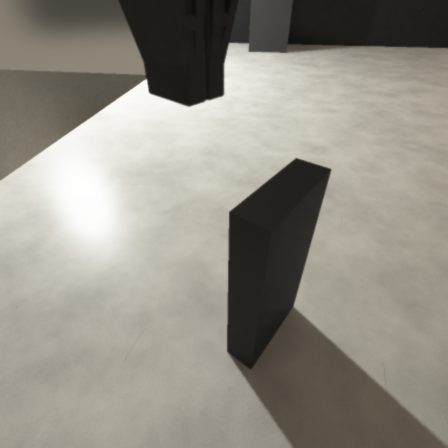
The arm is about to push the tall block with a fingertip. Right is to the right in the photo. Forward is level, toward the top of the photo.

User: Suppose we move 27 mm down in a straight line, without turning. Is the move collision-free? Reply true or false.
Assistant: true
